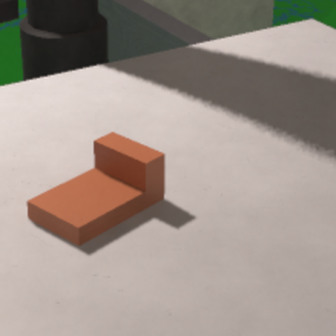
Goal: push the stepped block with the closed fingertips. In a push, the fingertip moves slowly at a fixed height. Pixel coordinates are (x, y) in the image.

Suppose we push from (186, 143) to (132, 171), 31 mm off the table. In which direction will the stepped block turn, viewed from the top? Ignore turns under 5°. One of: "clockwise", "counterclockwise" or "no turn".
clockwise

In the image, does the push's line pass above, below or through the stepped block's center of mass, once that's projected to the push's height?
Below it

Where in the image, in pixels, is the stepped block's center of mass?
(105, 189)
